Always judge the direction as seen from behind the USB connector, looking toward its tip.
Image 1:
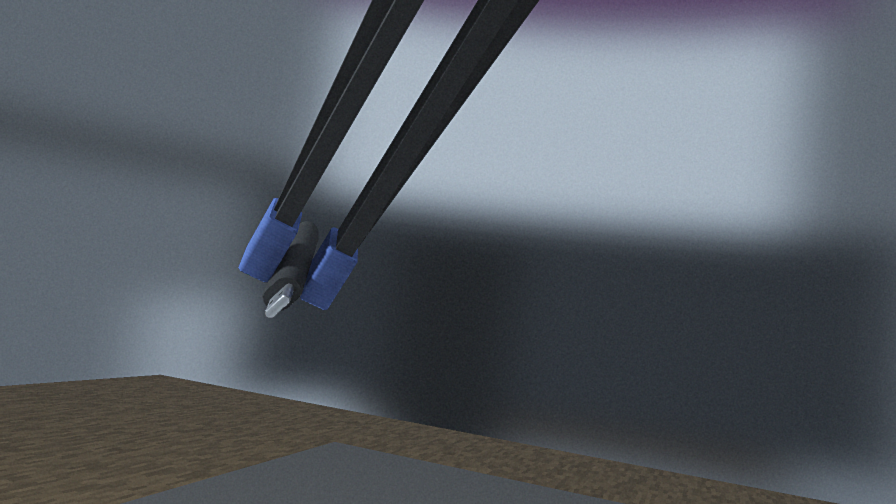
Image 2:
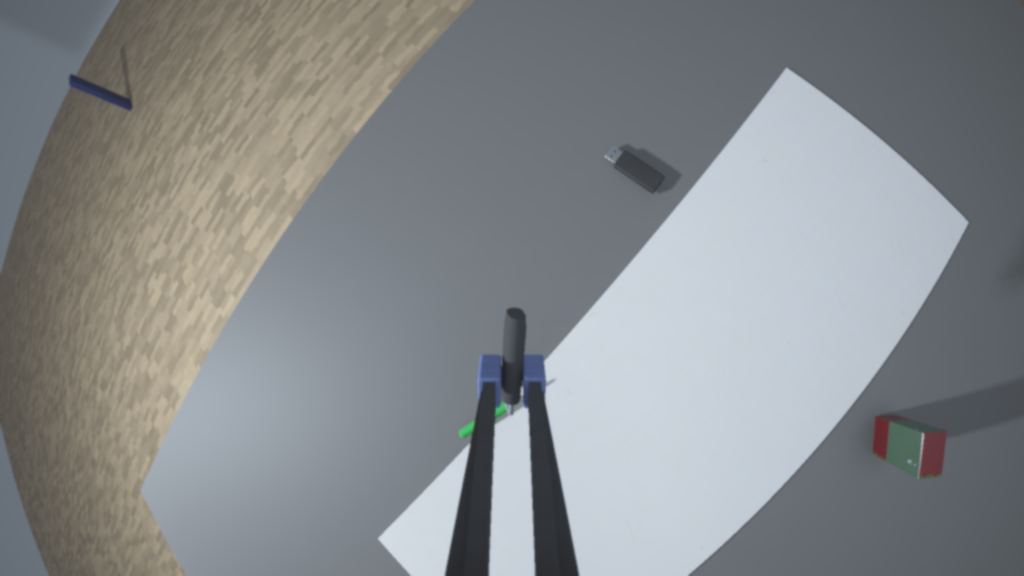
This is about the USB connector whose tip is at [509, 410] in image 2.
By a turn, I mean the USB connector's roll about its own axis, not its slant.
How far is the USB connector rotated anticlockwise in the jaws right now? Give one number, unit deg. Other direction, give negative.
+15

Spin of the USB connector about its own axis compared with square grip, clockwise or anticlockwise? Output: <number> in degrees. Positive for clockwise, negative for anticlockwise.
-15
